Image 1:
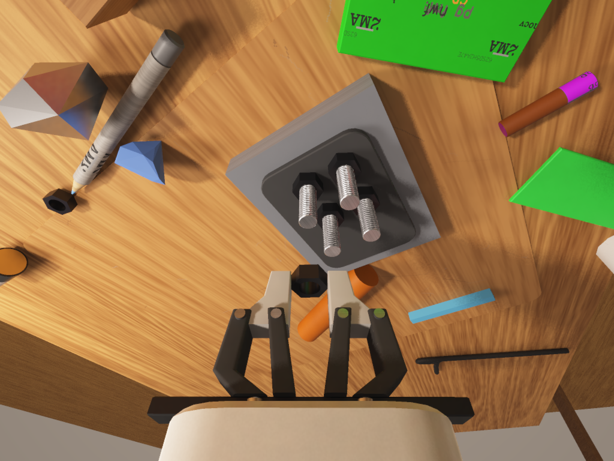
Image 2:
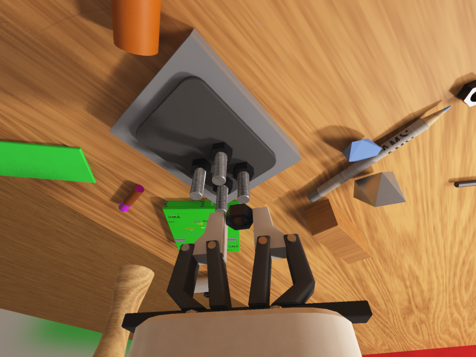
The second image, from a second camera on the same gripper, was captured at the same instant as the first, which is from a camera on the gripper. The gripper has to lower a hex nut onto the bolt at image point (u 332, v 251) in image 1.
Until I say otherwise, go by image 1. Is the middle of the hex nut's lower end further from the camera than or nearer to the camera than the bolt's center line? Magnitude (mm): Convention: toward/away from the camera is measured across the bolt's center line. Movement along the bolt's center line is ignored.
8.9 mm nearer
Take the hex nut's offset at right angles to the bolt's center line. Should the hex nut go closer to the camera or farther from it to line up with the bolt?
Farther
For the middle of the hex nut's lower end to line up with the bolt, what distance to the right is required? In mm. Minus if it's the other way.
12.9
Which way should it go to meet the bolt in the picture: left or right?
Right
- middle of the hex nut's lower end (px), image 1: (309, 274)
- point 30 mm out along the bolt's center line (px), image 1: (335, 295)
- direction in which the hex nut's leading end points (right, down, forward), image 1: [0.00, -0.70, 0.72]
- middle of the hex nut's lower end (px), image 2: (239, 211)
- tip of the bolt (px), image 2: (218, 180)
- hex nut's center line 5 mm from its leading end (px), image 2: (239, 217)
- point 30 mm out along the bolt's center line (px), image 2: (215, 215)
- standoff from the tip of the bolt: 22.6 mm
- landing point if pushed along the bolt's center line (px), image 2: (239, 186)
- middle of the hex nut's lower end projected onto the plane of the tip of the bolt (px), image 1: (309, 242)
